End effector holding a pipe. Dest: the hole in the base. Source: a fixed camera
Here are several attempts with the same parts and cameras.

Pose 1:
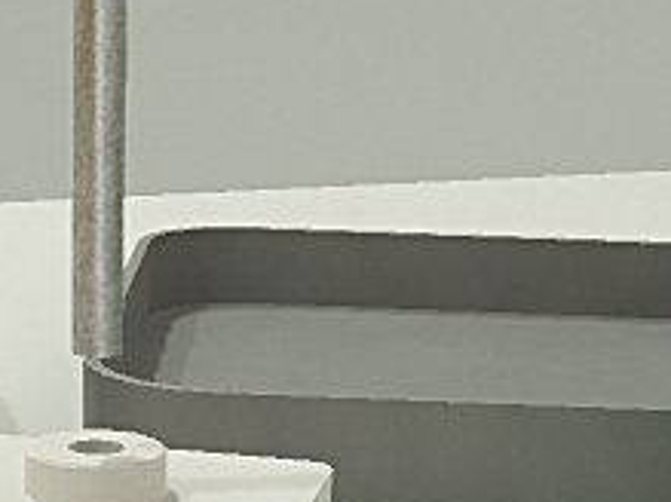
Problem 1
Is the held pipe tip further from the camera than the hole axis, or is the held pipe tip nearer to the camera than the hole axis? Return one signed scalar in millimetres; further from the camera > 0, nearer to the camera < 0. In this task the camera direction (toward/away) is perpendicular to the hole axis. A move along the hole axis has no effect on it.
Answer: 0
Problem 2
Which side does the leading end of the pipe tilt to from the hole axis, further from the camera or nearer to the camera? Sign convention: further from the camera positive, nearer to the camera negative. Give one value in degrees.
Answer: 0
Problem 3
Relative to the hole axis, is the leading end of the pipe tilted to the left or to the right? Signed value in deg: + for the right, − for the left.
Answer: 0
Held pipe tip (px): (97, 352)

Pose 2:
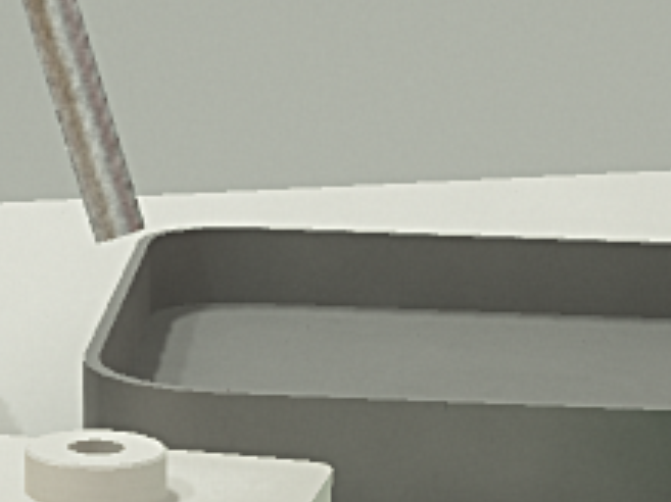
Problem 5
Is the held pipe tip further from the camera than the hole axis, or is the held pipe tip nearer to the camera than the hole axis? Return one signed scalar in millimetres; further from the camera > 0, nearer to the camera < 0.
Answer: -2
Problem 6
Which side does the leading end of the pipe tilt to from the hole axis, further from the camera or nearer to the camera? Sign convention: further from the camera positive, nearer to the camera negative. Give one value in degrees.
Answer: -6
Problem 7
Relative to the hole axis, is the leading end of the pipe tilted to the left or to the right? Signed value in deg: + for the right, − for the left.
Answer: 18
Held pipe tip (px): (120, 235)

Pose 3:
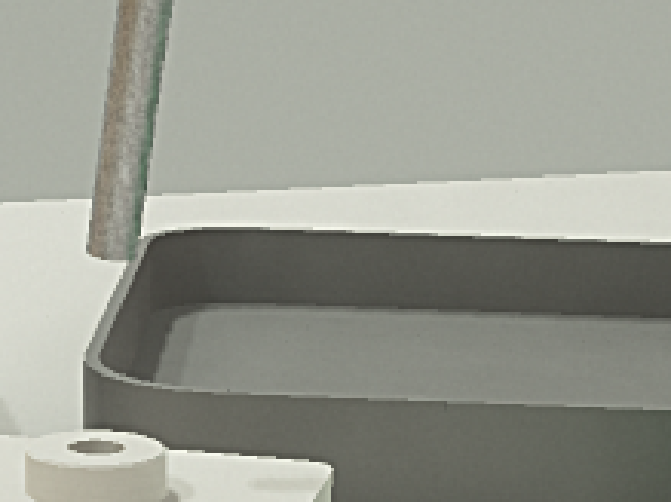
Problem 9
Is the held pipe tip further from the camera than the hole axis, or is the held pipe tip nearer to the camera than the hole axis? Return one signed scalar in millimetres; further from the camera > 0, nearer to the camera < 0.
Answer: -1
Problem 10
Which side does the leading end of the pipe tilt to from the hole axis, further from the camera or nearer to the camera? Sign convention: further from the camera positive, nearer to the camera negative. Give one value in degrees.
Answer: 7
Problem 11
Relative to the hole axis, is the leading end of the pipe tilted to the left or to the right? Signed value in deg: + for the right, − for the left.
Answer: -7
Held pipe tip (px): (111, 253)

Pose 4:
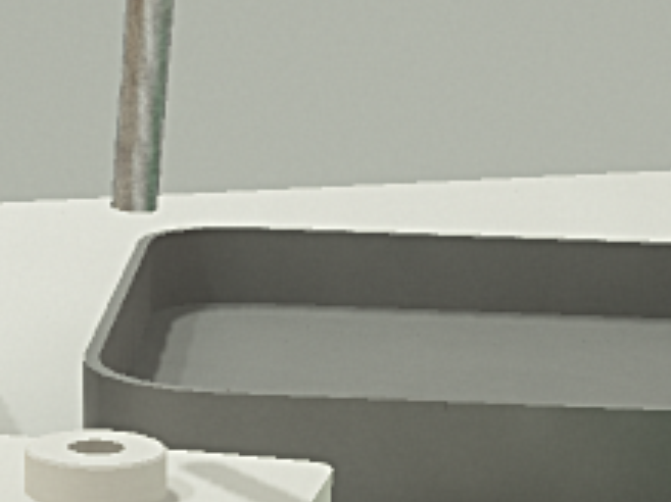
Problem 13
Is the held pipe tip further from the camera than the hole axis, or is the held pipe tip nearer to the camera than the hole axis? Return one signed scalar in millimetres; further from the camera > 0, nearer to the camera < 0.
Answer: 29
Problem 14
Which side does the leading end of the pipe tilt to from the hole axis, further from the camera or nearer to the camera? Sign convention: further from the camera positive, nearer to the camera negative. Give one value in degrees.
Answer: 4
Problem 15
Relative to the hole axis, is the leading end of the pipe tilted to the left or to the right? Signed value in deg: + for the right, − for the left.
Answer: -4
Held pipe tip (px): (134, 207)

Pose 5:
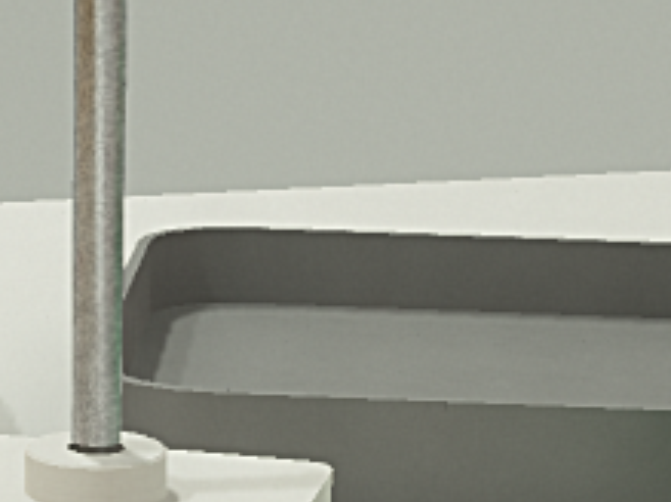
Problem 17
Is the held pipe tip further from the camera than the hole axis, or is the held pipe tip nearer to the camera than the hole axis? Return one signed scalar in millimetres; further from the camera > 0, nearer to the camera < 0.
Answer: 0
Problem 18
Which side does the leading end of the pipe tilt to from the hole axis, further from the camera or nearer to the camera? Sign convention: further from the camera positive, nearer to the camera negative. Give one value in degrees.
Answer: 0
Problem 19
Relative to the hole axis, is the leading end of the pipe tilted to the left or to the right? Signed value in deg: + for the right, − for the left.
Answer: 0
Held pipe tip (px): (96, 440)

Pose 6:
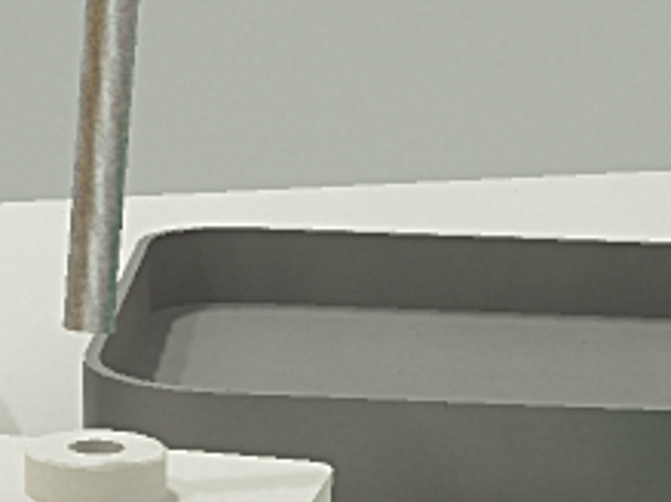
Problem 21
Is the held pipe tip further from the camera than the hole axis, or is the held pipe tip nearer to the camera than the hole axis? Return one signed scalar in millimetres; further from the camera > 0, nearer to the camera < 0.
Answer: -1
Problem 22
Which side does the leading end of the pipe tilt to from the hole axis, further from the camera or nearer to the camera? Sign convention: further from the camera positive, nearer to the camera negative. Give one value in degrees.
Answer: -4
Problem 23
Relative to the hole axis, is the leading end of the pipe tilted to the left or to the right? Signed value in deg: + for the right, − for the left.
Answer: -4
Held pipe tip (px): (88, 329)

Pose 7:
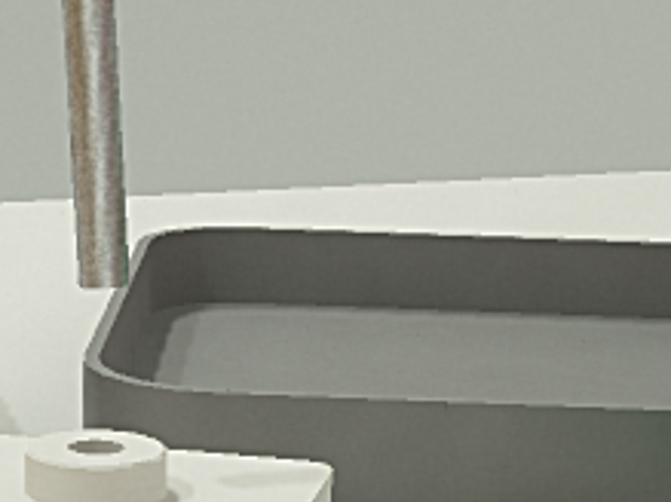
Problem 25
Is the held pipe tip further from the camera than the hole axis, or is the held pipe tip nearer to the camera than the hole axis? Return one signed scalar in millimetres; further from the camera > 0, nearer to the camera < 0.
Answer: 1
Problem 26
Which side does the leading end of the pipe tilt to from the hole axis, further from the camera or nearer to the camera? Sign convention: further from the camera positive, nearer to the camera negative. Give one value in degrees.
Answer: -4
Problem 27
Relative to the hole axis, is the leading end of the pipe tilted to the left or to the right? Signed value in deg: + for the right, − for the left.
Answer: 4
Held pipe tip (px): (104, 285)

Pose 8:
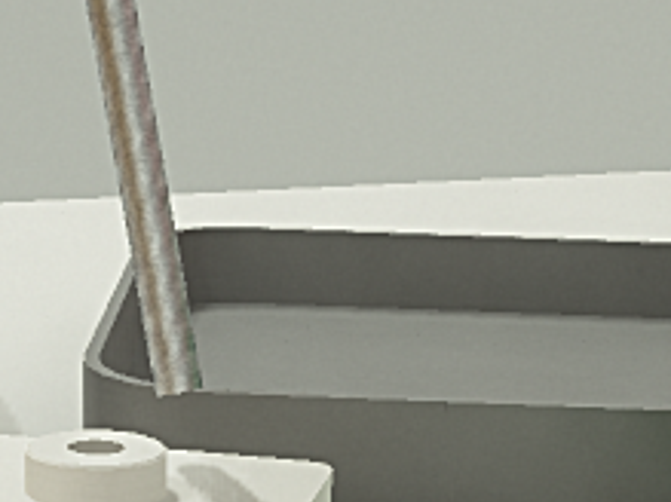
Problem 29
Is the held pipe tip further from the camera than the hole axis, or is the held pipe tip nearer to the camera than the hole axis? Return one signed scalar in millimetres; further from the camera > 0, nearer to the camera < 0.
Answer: 15
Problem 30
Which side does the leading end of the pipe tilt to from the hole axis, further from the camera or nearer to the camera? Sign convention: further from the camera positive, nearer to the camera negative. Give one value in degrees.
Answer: -11
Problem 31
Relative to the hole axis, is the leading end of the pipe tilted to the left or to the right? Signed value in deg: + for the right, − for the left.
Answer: 11
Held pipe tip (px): (179, 391)
